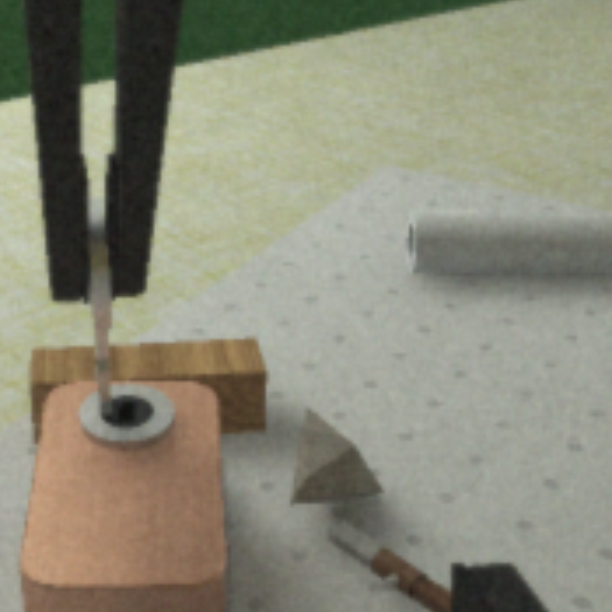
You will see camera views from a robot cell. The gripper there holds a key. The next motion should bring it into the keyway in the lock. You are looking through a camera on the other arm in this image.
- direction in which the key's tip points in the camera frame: [0.02, 0.86, 0.51]
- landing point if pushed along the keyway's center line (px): (105, 412)
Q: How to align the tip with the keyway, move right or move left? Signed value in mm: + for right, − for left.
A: 5
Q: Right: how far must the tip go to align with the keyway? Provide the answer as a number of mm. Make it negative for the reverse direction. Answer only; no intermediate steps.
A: 5
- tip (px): (105, 412)
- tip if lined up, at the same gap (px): (126, 411)
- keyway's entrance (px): (126, 411)
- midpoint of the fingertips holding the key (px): (96, 286)
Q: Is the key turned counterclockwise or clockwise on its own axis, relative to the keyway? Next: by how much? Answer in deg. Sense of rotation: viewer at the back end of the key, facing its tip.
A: Can't tell exactly from this view: probably between 25° clockwise and 22° counterclockwise. I'd look again from closer, or from another side.
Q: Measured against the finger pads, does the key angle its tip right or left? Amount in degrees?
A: right, 1°
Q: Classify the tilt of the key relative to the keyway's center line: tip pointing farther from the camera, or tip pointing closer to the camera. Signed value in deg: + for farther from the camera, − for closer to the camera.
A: 0
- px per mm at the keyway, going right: 4.2
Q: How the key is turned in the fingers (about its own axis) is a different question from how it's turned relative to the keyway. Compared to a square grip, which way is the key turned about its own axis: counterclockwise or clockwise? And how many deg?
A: Can't tell exactly from this view: somewhere between 17° clockwise and 30° counterclockwise. I'd look again from closer, or from another side.
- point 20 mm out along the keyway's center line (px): (124, 341)
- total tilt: 1°
